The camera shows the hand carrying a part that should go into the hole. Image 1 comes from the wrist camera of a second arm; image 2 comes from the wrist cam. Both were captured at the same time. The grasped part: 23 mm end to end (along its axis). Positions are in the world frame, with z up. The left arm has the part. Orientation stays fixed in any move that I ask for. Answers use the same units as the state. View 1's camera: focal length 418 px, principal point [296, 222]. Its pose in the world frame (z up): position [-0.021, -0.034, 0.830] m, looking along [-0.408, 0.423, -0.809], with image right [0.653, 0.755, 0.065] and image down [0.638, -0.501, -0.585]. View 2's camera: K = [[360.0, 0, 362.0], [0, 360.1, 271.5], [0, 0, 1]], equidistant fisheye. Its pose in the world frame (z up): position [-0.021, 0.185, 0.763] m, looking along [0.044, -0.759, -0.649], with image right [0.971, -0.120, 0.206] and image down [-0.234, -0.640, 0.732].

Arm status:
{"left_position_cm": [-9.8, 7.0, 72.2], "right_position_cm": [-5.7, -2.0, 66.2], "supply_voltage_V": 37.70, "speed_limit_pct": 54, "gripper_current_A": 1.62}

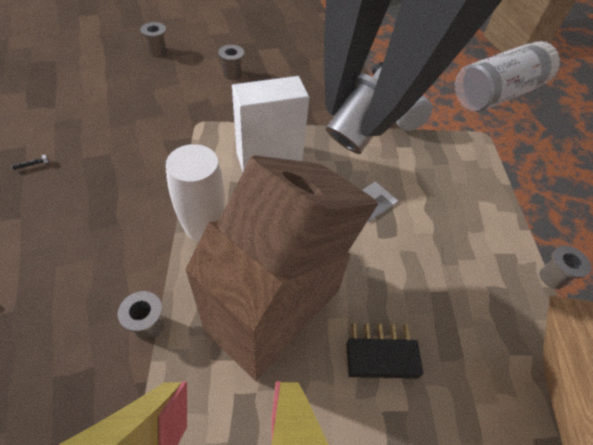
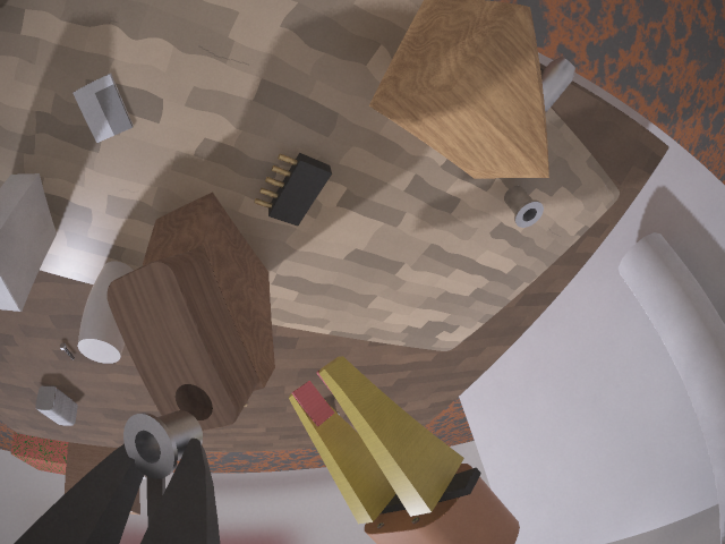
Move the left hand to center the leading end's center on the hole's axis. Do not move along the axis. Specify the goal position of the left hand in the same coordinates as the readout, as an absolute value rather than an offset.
[-10.5, 7.0, 72.1]
